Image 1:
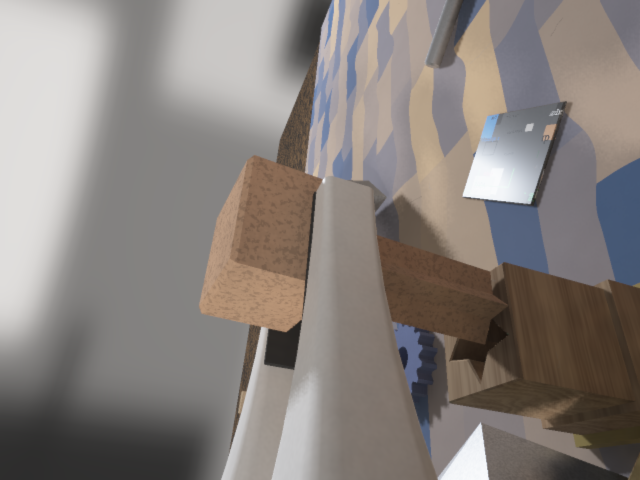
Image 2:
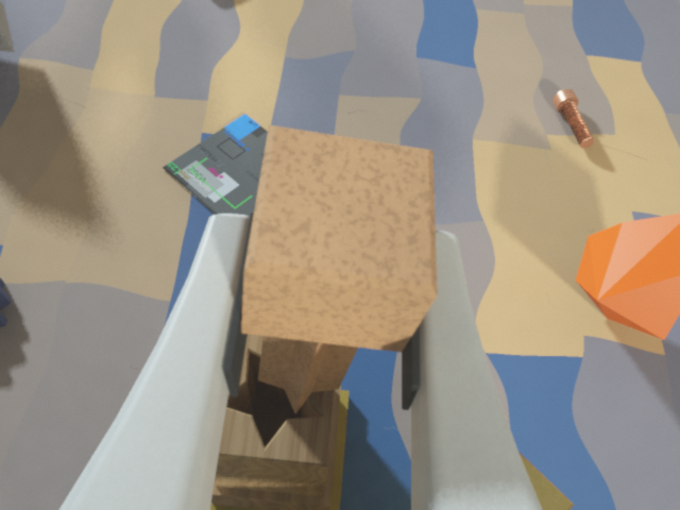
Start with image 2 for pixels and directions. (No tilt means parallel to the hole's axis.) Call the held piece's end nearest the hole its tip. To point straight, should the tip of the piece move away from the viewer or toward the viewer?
toward
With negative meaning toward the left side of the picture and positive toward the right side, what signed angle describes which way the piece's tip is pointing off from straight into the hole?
-5.6°
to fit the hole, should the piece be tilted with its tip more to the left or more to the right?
right
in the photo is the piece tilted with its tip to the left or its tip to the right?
left
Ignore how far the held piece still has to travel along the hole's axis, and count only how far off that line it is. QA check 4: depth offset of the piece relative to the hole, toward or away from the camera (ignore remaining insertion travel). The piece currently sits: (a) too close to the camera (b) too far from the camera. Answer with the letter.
b
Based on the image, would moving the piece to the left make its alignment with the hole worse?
No
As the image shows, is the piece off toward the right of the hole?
Yes
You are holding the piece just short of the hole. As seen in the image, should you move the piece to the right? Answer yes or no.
No
